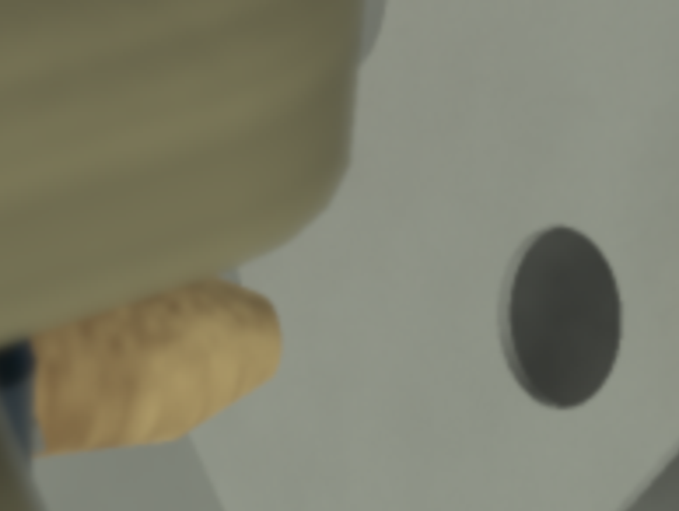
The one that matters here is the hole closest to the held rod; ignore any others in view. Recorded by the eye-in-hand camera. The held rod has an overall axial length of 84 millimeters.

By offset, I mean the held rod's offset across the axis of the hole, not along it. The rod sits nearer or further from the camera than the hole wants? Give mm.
Further, 4.3 mm.
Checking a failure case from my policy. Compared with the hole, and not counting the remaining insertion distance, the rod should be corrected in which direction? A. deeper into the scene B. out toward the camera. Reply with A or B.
B
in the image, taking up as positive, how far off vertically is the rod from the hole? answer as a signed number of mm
+1.4 mm
